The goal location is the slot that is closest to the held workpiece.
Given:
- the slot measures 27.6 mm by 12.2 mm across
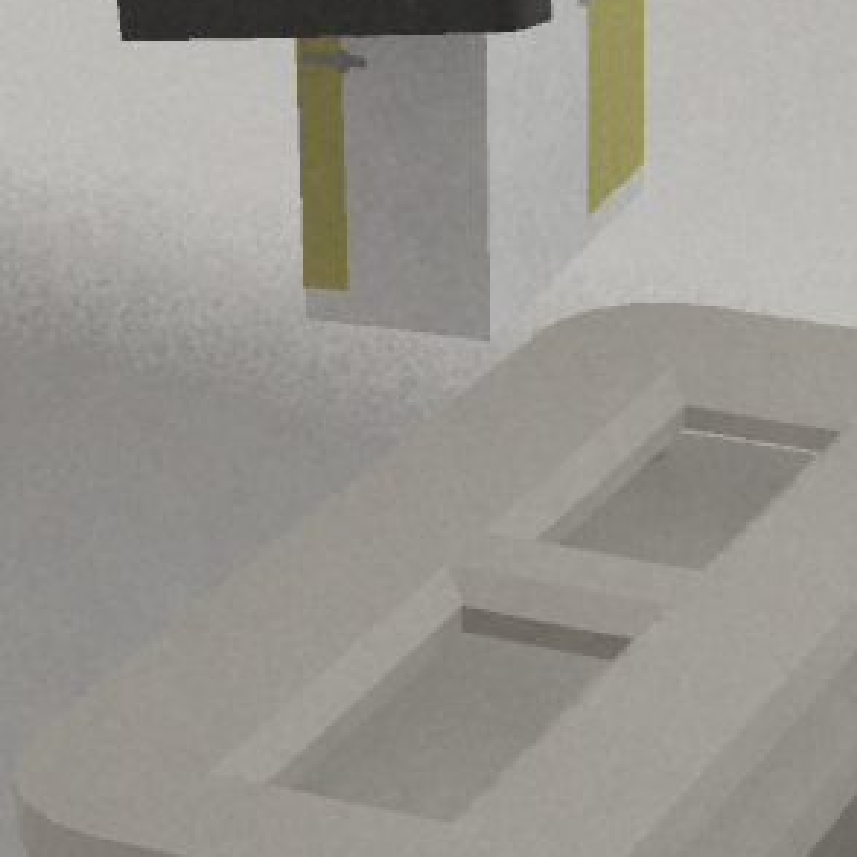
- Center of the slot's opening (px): [452, 685]
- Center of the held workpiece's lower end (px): [482, 253]
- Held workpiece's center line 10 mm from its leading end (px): [479, 93]
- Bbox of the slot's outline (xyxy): [255, 580, 634, 803]
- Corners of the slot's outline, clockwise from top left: [255, 763], [461, 580], [634, 613], [442, 803]
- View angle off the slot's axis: 63.4°
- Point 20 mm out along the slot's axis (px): [446, 381]
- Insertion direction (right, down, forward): [0.00, 0.93, 0.37]
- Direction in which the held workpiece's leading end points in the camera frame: [0.00, 0.93, 0.37]
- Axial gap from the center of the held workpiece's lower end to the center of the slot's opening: 26.5 mm
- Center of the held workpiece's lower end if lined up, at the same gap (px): [445, 278]
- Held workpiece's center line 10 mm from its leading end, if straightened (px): [479, 93]
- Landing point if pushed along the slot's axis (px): [487, 655]

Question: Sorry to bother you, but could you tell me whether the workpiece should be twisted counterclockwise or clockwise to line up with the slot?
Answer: Clockwise

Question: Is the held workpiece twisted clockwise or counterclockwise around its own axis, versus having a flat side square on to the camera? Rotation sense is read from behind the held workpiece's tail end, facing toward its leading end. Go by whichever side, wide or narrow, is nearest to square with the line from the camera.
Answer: Clockwise

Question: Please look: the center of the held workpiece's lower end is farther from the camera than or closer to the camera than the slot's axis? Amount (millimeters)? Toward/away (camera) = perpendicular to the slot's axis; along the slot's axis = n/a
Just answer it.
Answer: Farther, 4.0 mm

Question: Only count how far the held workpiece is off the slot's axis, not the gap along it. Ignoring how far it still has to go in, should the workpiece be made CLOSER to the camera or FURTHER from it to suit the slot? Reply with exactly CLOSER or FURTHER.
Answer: CLOSER
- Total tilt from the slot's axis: 0.0°
